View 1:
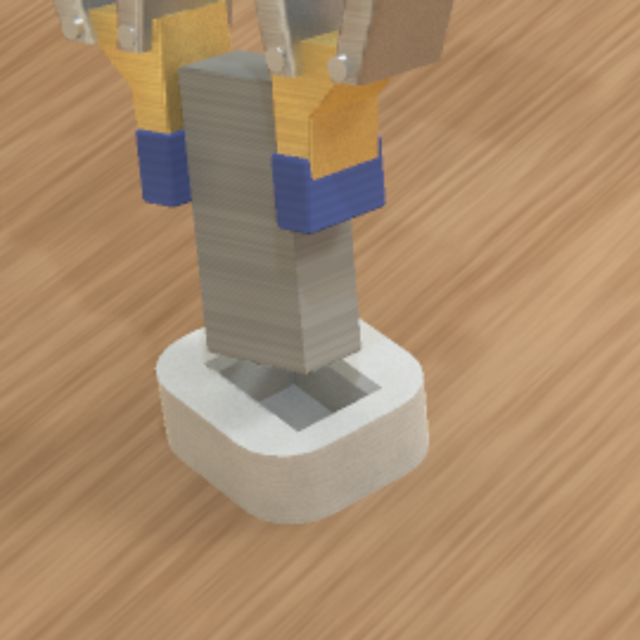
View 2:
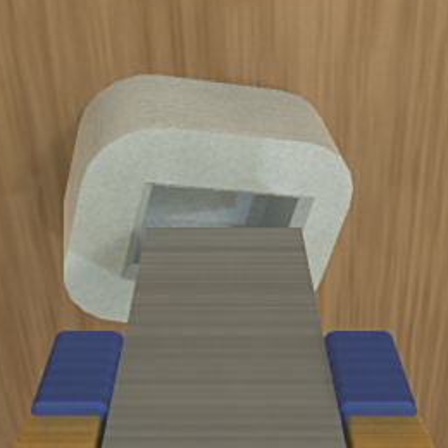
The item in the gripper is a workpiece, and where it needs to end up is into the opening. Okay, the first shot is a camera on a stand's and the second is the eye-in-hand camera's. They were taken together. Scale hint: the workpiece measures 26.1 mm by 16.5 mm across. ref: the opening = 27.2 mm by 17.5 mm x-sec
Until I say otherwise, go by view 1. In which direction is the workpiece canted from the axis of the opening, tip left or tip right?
Left
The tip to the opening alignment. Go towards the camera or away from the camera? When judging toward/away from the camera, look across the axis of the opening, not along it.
Away
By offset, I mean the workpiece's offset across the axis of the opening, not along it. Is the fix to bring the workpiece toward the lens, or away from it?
Away from the lens, 1 mm.
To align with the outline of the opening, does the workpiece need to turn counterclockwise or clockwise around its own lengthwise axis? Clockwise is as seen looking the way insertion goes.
Clockwise
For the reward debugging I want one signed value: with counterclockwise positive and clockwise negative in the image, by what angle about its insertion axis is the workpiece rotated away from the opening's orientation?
13°
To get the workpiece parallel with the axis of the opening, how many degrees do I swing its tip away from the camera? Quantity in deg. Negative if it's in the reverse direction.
17
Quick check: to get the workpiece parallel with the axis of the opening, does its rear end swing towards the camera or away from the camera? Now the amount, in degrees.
17 deg towards
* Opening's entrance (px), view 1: (292, 375)
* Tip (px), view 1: (284, 352)
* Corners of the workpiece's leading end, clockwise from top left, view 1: (211, 352), (264, 331), (358, 351), (305, 374)
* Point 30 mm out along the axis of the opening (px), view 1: (276, 252)
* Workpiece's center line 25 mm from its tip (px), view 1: (273, 231)
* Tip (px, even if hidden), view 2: (224, 269)
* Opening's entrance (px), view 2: (217, 238)
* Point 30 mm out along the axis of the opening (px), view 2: (254, 377)
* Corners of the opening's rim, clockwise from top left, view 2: (153, 192), (301, 205), (275, 279), (133, 271)
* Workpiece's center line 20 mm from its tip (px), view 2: (224, 340)
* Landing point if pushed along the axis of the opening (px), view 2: (217, 243)
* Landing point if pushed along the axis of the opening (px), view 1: (288, 378)
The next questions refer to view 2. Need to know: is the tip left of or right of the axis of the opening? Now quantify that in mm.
0 mm
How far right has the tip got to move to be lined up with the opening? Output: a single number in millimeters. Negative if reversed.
0
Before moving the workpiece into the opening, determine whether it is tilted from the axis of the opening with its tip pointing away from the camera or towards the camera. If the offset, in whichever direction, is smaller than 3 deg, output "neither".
Away
